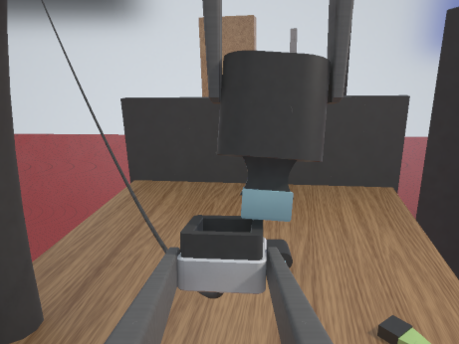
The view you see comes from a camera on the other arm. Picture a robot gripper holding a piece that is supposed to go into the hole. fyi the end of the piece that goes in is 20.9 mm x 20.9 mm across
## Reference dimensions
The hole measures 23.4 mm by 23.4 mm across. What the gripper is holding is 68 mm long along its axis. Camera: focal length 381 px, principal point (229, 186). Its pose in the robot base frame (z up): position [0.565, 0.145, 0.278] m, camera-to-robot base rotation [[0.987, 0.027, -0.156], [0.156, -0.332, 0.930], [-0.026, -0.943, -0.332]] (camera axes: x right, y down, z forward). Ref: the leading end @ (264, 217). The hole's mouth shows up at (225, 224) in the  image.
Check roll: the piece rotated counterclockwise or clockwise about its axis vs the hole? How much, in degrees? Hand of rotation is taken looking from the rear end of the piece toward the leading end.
3 deg counterclockwise

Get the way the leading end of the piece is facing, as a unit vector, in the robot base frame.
[-0.05, -0.30, -0.95]

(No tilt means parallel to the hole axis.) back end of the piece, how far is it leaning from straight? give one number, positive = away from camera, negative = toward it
+6°

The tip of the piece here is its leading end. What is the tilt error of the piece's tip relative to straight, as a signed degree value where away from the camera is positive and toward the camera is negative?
-6°

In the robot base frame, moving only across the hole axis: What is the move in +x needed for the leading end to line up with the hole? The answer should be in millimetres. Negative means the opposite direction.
-17.1

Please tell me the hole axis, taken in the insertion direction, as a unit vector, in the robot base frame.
[0.00, -0.19, -0.98]

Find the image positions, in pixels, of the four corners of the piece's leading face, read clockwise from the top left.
(242, 212), (284, 216), (289, 221), (241, 218)

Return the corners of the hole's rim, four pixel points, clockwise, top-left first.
(203, 217), (252, 218), (250, 232), (193, 230)

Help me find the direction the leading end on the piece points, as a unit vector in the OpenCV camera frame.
[-0.07, 1.00, 0.05]

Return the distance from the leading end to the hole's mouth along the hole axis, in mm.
3.2

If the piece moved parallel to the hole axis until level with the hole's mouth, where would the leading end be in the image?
(264, 224)
